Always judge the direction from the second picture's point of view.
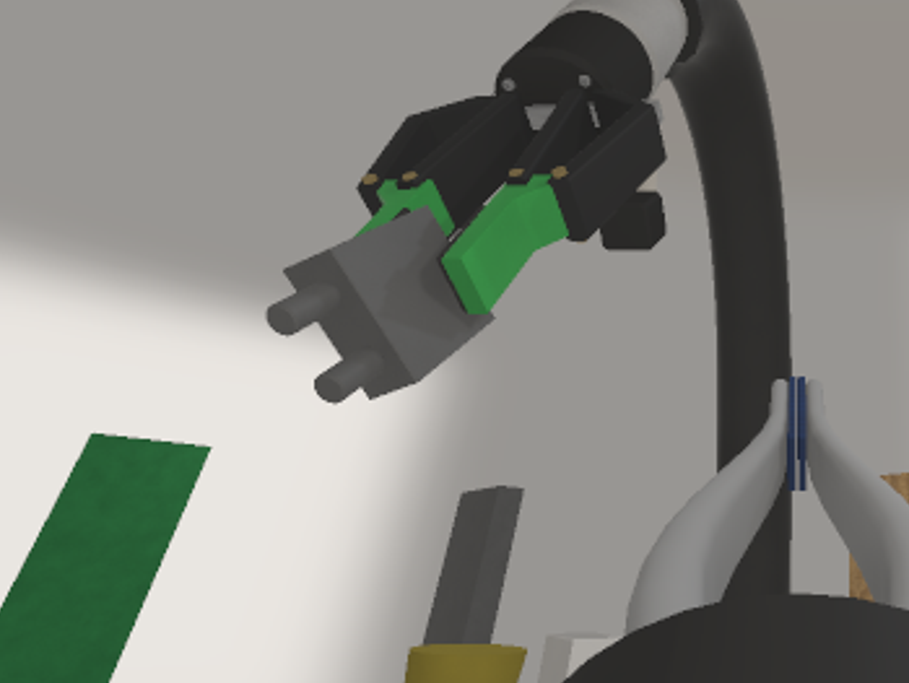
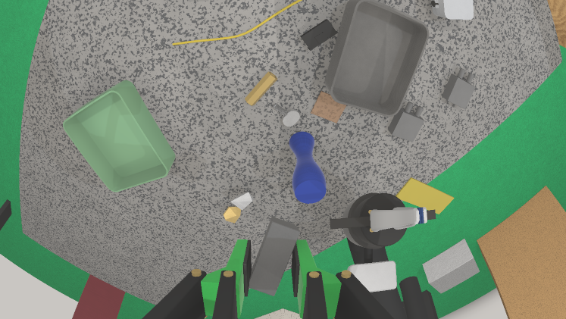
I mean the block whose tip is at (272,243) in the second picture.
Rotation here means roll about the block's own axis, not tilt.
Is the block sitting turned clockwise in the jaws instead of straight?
yes
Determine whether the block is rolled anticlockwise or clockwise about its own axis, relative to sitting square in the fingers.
clockwise
